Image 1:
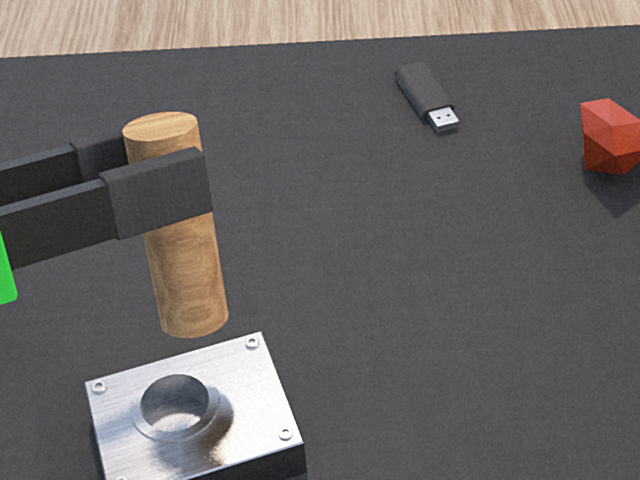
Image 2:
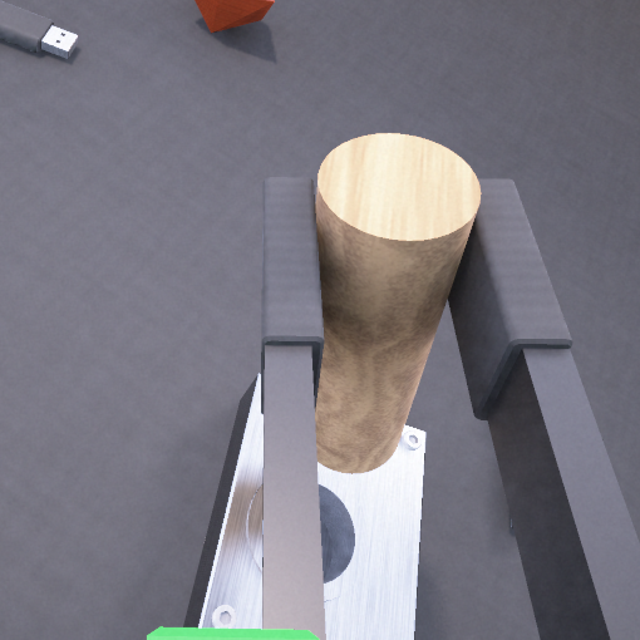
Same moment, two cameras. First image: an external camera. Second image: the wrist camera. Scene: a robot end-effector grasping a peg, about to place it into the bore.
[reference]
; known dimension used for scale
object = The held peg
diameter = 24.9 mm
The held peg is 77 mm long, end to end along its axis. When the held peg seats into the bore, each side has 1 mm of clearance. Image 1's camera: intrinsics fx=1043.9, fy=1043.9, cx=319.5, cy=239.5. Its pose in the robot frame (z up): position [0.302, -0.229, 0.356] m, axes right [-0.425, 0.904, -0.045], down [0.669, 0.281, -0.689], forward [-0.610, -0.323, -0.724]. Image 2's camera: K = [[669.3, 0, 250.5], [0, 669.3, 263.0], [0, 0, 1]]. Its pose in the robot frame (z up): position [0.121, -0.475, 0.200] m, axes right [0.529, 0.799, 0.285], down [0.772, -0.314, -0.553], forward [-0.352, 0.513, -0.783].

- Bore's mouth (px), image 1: (174, 401)
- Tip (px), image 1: (194, 319)
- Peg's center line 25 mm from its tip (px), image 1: (184, 260)
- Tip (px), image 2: (348, 424)
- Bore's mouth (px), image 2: (309, 530)
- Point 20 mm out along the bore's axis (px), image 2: (338, 511)
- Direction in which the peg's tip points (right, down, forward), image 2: [0.01, 0.67, 0.74]
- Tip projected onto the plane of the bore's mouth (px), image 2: (296, 471)
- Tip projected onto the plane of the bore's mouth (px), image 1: (207, 378)
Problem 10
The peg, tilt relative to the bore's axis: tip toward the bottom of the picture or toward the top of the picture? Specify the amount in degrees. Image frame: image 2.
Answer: 7 degrees down
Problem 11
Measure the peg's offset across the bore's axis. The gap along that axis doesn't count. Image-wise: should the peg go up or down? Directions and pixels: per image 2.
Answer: Down
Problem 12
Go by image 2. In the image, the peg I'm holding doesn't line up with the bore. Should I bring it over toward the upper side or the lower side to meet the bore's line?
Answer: lower
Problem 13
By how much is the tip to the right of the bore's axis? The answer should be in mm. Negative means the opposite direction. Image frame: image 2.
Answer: -3.1
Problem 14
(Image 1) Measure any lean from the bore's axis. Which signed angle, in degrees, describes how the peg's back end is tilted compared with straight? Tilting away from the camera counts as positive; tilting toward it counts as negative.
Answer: +18°
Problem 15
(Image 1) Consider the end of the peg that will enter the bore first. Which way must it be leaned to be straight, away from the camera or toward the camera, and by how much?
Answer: Away from the camera, 18°
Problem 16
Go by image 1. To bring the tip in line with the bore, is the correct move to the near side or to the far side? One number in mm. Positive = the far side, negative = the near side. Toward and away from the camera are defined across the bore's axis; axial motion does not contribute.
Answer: -7.3
